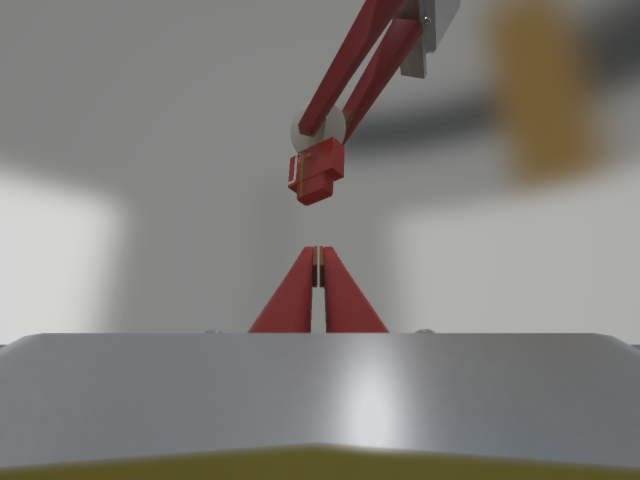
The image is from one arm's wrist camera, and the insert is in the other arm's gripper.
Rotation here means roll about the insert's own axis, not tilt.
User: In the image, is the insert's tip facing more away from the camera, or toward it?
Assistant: Toward
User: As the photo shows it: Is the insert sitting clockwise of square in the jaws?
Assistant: No
